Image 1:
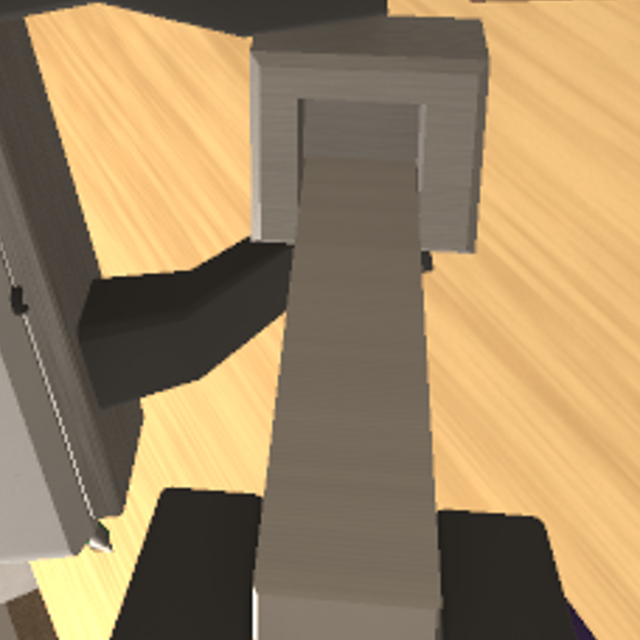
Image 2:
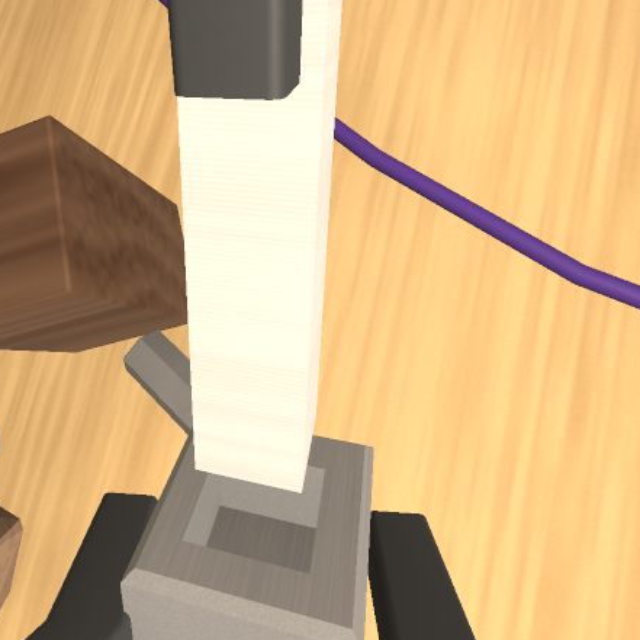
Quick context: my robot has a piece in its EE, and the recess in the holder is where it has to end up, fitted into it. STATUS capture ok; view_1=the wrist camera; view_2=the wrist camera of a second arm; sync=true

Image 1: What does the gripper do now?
It's lined up and straight, so guide it straight in.
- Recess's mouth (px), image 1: (360, 157)
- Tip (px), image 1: (358, 203)
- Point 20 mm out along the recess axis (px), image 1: (357, 239)
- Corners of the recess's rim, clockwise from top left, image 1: (298, 98), (426, 104), (420, 214), (297, 207)
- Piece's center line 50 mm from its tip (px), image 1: (349, 512)
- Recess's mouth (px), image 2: (258, 502)
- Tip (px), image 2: (259, 442)
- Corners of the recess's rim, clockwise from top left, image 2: (218, 446), (325, 469), (309, 573), (182, 540)
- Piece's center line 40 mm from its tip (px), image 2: (262, 180)
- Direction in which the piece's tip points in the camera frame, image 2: [0.02, 0.92, 0.39]
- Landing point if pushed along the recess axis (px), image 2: (258, 502)
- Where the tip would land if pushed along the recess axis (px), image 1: (360, 157)
